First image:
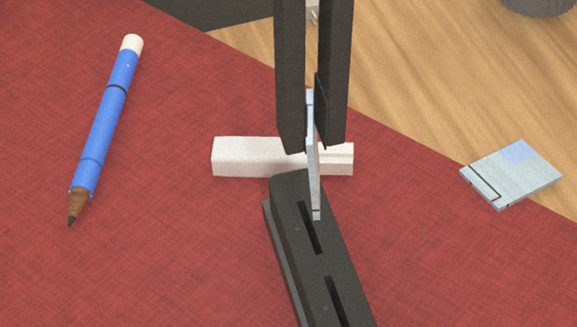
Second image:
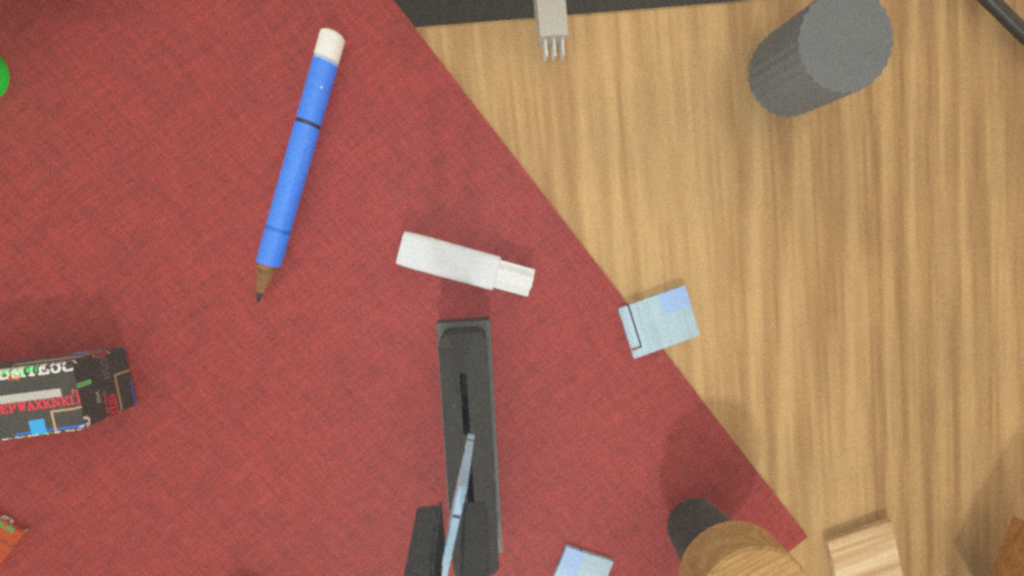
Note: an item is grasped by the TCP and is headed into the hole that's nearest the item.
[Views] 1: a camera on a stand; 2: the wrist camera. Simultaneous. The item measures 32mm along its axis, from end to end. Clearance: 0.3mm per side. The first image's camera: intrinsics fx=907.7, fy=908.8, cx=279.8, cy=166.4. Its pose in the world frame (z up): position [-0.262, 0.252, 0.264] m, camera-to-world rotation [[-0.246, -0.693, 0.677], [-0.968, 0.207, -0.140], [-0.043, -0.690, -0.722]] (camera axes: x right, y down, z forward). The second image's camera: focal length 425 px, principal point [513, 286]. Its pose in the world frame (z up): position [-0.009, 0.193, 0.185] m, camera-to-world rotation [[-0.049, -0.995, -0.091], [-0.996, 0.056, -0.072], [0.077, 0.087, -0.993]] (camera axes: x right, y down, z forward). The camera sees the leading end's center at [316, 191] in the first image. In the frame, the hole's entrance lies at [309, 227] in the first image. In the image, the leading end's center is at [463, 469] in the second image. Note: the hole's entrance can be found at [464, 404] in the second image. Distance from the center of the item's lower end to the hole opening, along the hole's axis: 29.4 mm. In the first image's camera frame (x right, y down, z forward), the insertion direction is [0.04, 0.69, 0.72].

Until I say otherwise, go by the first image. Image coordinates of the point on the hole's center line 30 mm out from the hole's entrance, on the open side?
[307, 166]

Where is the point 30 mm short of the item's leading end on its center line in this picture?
[310, 120]

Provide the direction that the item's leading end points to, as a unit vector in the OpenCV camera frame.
[0.09, 0.70, 0.71]

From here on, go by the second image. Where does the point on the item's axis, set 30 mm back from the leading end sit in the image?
[453, 529]

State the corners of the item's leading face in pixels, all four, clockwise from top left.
[468, 433], [474, 434], [458, 505], [452, 504]

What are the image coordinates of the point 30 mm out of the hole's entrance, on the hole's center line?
[461, 438]

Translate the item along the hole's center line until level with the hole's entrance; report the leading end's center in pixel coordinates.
[466, 430]

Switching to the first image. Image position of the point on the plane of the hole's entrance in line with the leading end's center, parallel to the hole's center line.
[317, 250]

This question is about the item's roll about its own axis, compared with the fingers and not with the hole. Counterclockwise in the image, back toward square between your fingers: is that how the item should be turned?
Yes

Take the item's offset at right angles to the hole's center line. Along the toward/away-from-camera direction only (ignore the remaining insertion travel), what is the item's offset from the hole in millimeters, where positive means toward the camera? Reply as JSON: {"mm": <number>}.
{"mm": 10}

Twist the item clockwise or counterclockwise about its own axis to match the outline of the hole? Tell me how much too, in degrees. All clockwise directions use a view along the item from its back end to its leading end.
counterclockwise, 16°

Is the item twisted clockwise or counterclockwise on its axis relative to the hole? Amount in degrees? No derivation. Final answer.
clockwise, 16°

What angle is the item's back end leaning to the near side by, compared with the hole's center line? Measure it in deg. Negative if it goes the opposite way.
-1

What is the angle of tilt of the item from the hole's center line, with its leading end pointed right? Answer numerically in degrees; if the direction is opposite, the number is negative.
3

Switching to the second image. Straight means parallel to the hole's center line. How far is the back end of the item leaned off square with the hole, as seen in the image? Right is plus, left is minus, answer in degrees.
-3°
